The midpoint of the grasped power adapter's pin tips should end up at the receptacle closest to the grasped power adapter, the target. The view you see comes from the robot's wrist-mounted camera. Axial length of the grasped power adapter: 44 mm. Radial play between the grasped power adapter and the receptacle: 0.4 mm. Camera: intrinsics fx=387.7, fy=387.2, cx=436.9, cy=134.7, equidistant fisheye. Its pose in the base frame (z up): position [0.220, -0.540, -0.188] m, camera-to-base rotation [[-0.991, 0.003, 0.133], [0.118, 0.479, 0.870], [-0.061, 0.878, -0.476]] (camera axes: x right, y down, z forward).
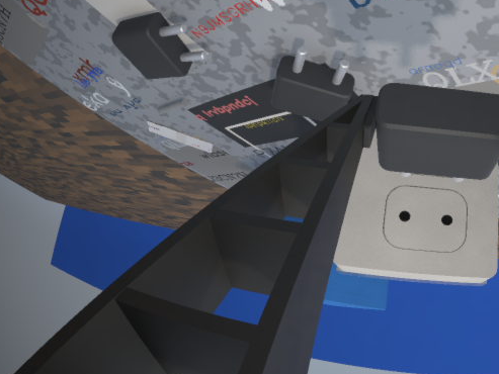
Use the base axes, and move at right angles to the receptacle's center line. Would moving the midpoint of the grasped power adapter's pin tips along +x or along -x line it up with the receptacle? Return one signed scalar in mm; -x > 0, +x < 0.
1
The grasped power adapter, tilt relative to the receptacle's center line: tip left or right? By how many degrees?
0°
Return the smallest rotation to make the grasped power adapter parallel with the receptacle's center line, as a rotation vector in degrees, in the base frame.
[0, 0, 0]
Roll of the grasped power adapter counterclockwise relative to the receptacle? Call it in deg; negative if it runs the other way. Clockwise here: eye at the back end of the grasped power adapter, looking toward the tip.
0
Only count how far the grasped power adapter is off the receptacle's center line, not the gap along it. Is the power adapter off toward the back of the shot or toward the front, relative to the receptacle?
Toward the back
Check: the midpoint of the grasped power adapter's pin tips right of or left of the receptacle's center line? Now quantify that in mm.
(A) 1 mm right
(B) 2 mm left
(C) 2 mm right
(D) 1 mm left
B
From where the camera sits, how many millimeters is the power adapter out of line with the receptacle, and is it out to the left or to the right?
2 mm, to the left
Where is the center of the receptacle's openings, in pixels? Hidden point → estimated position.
(425, 218)
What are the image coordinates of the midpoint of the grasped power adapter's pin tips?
(431, 174)
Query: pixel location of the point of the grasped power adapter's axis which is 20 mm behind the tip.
(437, 150)
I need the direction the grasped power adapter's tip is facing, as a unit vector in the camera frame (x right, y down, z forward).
[-0.10, 0.47, 0.88]
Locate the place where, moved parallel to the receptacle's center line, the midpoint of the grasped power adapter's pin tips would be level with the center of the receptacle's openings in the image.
(423, 207)
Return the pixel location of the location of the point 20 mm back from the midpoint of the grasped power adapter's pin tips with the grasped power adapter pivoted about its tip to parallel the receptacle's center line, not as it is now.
(437, 150)
